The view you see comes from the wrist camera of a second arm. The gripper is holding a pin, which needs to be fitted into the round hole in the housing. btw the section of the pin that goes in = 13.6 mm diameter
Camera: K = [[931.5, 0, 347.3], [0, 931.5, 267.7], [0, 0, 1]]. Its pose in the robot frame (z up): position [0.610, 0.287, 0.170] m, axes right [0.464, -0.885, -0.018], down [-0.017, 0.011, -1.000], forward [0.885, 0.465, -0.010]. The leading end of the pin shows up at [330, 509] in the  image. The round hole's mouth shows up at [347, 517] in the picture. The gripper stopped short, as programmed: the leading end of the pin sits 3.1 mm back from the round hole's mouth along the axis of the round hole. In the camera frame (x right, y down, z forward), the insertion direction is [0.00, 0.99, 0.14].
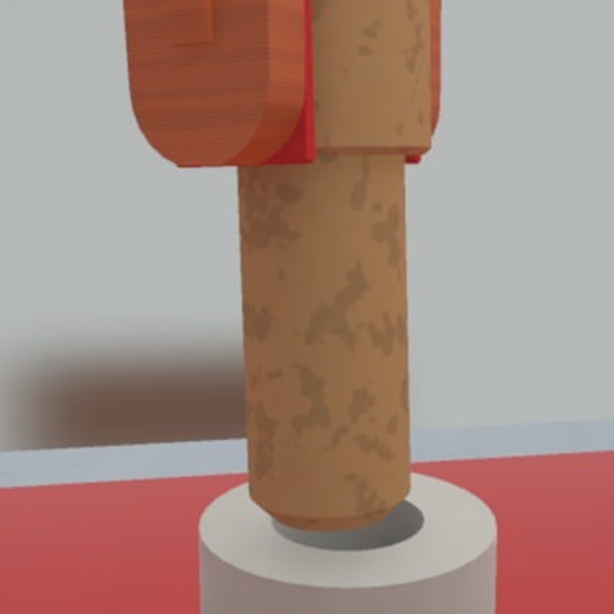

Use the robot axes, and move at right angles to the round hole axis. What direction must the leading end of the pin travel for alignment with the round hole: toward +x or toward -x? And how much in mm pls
+x, 5.7 mm
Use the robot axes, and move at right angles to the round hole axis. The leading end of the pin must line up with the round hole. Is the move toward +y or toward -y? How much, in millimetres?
+y, 1.4 mm
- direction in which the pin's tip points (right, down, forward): [0.03, 0.99, 0.10]
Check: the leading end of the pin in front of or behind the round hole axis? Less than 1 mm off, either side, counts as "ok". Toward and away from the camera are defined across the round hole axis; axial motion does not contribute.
in front
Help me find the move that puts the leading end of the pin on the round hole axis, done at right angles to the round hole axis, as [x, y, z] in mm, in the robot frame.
[5.7, 1.4, 0.7]
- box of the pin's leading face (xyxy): [271, 490, 388, 531]
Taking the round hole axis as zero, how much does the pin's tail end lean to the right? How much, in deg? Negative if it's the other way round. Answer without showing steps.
-1
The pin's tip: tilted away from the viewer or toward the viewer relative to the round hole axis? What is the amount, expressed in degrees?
toward, 2°
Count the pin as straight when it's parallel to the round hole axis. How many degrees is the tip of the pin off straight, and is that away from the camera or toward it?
2°, toward the camera
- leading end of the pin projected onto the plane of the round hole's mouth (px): [330, 545]
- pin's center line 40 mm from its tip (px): [316, 23]
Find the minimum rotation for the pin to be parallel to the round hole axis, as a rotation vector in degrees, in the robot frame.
[2, -1, 0]
